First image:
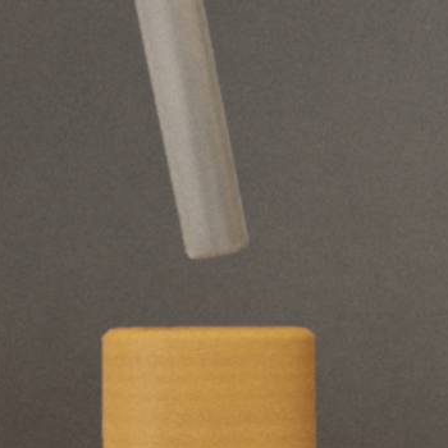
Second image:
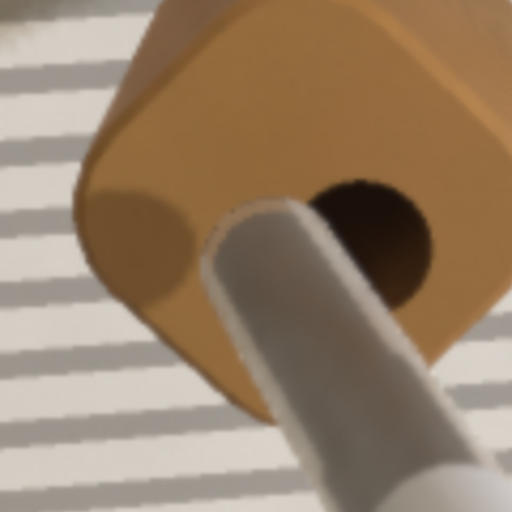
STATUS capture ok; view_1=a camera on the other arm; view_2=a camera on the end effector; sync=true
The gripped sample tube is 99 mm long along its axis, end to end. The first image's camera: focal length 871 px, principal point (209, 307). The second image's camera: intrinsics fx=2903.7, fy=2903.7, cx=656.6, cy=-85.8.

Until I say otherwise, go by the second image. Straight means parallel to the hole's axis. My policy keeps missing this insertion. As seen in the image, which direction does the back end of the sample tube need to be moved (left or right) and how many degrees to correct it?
Left, 14.7 degrees
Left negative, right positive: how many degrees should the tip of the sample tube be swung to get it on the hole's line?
14.7°
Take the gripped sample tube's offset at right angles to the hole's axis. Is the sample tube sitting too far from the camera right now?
No
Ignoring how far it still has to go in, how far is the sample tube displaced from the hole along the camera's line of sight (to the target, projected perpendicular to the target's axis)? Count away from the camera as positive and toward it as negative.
-1.7 mm
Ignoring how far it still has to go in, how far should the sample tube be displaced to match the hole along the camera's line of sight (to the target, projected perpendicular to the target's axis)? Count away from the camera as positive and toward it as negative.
+1.7 mm
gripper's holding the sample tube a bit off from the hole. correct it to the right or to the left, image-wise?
to the right
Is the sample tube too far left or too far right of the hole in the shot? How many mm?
Left, 6.3 mm
